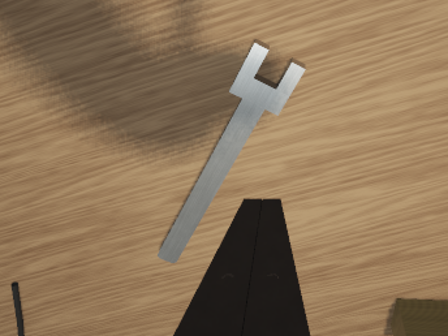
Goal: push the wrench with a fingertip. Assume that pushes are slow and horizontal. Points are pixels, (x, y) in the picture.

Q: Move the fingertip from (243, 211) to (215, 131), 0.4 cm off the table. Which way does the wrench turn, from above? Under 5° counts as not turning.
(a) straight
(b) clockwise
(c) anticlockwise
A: a
